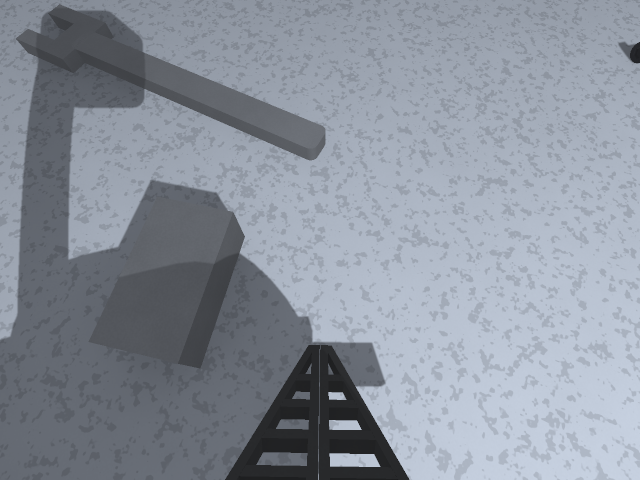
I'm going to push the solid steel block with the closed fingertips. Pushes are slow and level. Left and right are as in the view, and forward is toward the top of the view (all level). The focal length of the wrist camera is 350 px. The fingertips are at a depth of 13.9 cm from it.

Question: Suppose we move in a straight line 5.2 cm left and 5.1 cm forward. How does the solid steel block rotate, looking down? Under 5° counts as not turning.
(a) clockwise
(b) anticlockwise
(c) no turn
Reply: b

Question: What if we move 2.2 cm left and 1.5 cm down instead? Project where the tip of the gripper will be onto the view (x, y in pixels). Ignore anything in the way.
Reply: (269, 353)
